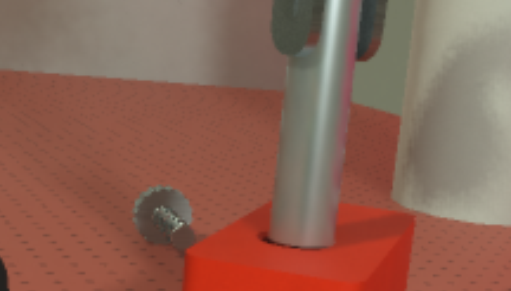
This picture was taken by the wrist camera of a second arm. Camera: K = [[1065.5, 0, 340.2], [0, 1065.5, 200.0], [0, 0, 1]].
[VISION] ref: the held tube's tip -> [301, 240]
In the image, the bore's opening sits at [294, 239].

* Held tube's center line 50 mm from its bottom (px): [327, 10]
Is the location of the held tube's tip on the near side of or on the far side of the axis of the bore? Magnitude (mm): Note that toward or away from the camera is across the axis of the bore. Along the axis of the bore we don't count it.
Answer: Hard to tell from this view: somewhere between 9.0 mm to the near side and 1.0 mm to the far side. A closer look or another angle would help.
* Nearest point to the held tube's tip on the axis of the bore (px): [294, 237]
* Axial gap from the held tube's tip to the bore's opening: 0.4 mm
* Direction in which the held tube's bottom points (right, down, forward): [-0.12, 0.98, 0.14]
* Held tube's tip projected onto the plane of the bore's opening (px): [301, 242]
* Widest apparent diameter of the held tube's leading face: 66 px
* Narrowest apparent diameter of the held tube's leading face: 12 px
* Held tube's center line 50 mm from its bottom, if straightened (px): [327, 10]
